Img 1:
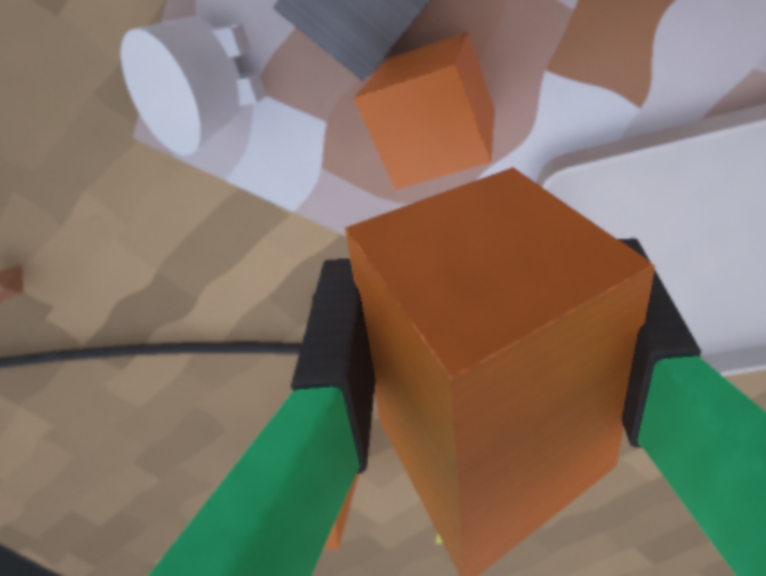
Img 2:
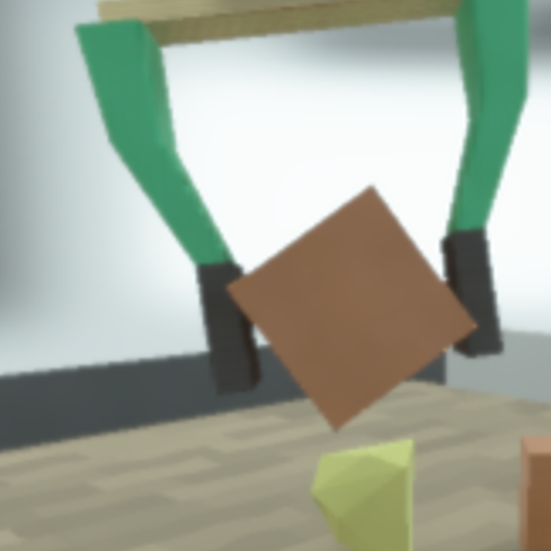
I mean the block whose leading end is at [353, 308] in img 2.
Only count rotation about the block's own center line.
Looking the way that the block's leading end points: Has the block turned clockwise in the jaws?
yes

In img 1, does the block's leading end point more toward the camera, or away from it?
toward

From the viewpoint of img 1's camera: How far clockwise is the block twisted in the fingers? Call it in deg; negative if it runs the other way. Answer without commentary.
-28
